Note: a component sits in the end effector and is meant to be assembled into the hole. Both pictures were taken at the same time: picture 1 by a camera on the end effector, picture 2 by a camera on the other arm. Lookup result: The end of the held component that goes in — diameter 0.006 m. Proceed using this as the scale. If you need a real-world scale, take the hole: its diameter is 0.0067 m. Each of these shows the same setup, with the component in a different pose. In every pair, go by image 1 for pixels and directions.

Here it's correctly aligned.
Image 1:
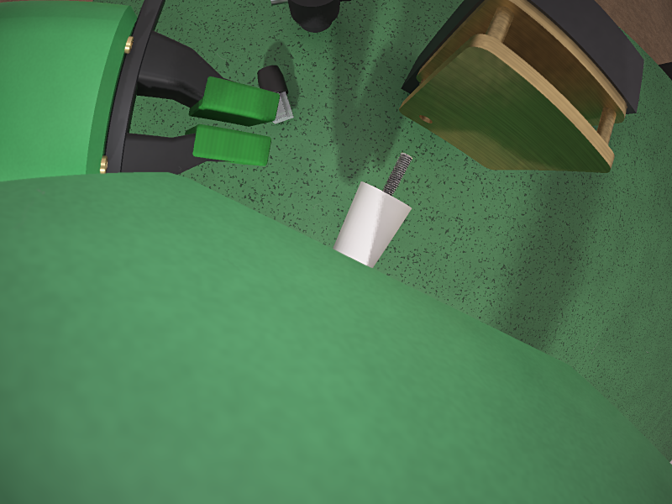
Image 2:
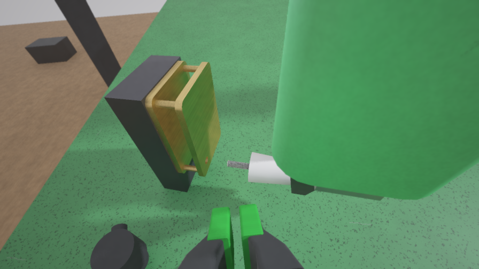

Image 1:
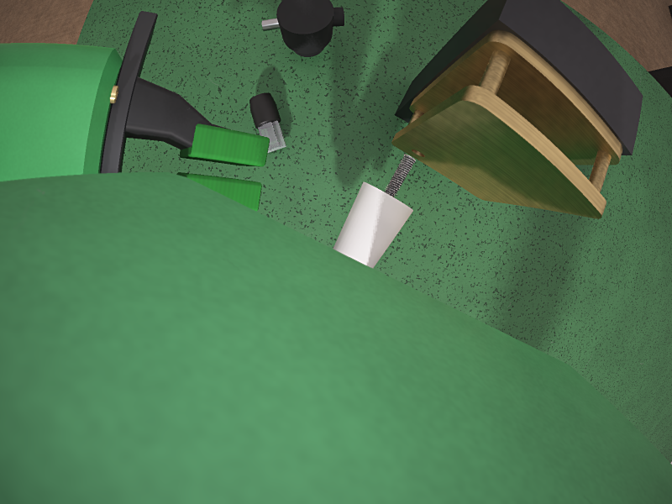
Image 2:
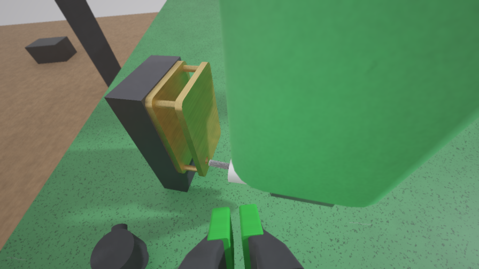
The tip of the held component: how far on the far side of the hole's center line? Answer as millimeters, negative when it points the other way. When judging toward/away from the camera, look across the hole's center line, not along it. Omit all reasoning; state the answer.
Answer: -1.2

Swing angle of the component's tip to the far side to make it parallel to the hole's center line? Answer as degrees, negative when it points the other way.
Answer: 2

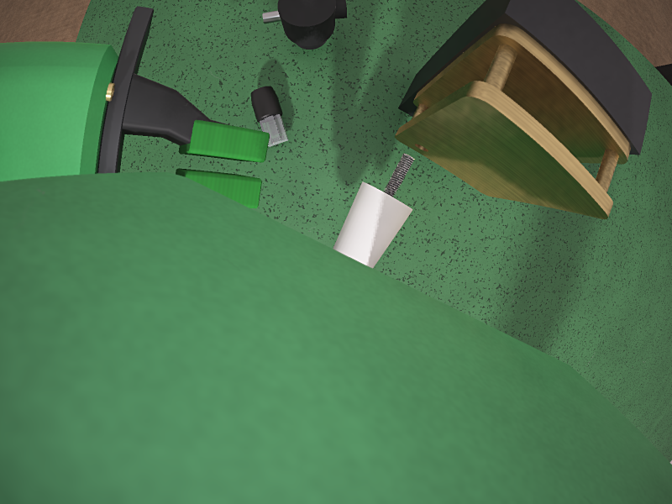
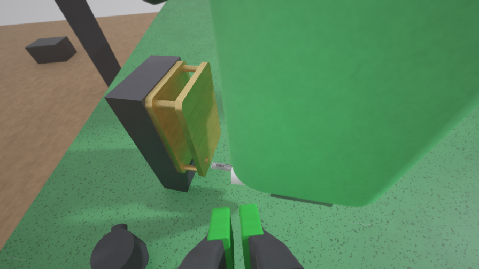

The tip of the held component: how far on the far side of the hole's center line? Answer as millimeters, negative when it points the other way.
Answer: 1.0

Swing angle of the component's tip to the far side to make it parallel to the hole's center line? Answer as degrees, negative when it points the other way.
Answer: 0
